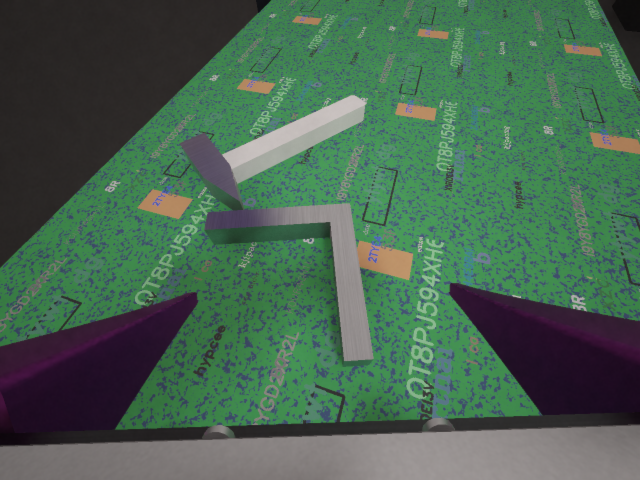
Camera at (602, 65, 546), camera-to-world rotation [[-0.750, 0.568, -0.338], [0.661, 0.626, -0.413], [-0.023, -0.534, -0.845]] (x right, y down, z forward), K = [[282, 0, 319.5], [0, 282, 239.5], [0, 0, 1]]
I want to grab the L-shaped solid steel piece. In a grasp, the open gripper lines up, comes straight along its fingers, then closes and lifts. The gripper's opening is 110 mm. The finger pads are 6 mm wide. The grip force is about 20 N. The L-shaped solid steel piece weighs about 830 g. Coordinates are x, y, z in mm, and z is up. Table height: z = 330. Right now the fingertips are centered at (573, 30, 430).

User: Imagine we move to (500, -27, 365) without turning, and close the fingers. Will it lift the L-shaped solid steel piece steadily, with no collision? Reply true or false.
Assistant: false

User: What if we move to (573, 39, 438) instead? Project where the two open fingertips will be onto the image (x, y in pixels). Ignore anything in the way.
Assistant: (201, 307) and (477, 297)

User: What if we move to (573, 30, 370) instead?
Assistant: (235, 332) and (413, 326)
